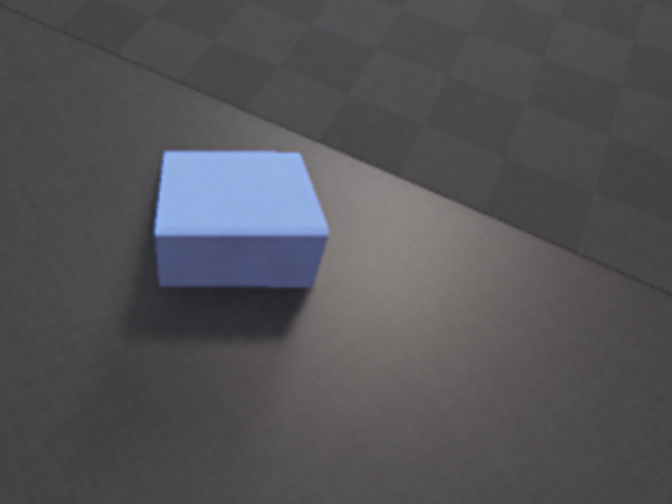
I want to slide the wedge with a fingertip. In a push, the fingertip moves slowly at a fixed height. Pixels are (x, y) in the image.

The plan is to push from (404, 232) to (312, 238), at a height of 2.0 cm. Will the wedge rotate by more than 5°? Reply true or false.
true
